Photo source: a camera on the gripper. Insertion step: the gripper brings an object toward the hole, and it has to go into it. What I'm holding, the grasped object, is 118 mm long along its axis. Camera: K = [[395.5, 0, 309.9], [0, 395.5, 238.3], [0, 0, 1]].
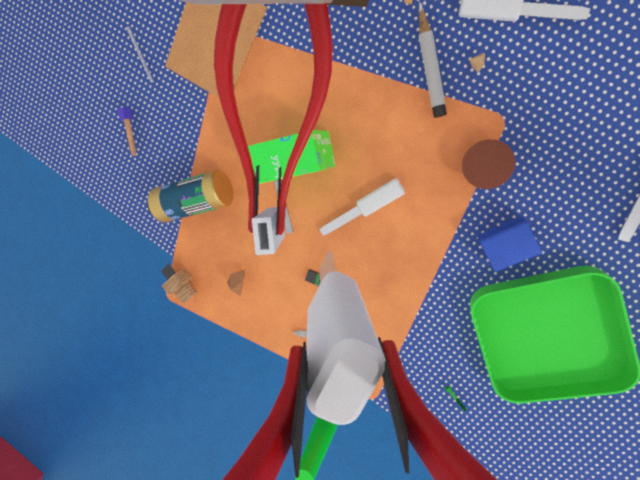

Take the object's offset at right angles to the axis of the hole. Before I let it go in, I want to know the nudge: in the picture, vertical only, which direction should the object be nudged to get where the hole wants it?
Up
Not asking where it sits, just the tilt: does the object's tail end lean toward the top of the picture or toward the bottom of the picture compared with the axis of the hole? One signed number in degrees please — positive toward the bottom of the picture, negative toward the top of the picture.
+1
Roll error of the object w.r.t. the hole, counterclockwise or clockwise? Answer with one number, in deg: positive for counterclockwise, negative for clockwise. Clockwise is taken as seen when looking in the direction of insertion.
-31
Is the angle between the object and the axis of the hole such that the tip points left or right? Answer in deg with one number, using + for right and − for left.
-3
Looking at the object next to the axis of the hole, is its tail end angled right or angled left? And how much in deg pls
right, 3°
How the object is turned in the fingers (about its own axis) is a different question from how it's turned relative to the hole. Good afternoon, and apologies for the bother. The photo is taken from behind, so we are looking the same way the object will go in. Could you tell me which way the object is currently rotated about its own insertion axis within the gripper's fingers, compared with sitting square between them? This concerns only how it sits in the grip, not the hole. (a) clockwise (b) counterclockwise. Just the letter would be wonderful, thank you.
a
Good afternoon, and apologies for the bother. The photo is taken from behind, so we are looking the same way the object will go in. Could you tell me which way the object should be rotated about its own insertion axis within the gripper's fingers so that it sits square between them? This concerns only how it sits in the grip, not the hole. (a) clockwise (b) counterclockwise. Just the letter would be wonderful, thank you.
b
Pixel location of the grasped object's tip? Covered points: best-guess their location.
(325, 257)
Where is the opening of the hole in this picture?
(263, 236)
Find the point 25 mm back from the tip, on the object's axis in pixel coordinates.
(327, 271)
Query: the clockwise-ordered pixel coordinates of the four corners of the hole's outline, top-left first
(257, 223), (266, 222), (269, 249), (260, 250)
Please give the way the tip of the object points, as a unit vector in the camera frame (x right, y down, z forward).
[0.00, -0.21, 0.98]
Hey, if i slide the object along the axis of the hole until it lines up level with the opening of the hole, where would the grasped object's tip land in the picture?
(325, 257)
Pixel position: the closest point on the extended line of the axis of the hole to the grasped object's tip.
(263, 236)
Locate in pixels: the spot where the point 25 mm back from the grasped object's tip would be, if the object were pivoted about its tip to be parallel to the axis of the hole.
(324, 270)
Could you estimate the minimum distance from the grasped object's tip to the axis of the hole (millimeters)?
34.3 mm
